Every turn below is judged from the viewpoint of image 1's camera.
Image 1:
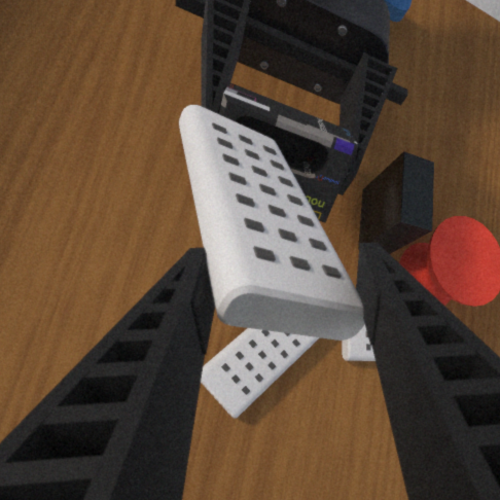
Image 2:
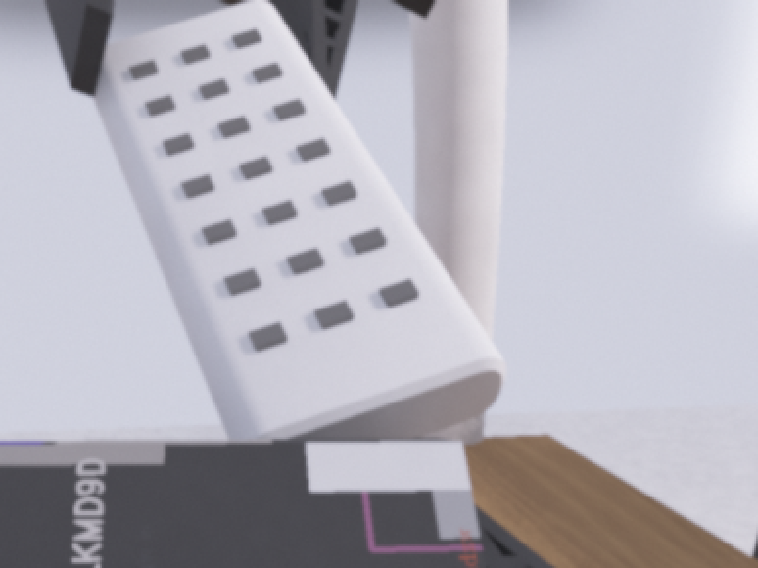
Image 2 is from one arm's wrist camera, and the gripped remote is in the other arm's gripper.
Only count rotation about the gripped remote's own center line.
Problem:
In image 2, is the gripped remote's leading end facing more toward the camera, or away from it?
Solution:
toward

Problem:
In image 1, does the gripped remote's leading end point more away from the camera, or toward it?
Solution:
away

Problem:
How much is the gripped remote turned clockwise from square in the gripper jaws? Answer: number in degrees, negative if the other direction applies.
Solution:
30

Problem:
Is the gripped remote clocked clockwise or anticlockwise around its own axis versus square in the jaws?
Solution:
clockwise
